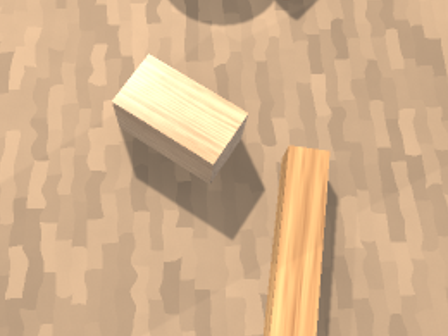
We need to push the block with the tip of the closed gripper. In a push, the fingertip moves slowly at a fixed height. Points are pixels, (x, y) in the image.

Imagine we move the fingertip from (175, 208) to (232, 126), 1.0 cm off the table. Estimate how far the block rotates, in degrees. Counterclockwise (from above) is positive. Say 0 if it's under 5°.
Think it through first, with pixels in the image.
In the image, it goes mostly up.
The center of mass is at (180, 120). Projected to the push's height, it's at (180, 125).
The push's line passes right of the center of mass.
Pushing up, right of the center of mass, turns it counterclockwise.
Answer: 51
